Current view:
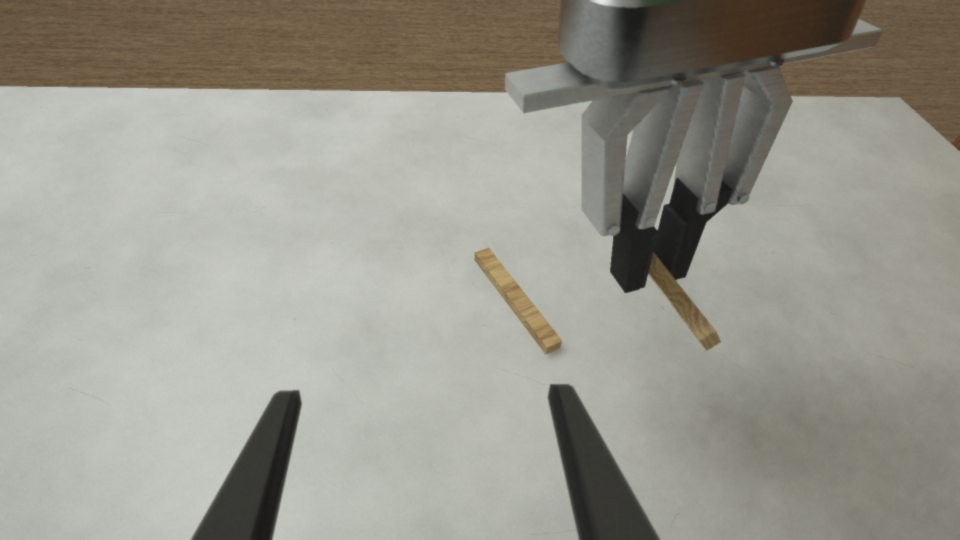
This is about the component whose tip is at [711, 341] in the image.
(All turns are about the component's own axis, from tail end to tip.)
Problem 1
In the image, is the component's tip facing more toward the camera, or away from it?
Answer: Toward
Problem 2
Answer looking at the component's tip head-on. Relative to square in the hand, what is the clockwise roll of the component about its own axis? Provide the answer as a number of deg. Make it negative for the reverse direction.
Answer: -31
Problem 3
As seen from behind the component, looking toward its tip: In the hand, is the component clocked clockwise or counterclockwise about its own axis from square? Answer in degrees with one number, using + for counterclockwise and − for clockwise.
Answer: -31
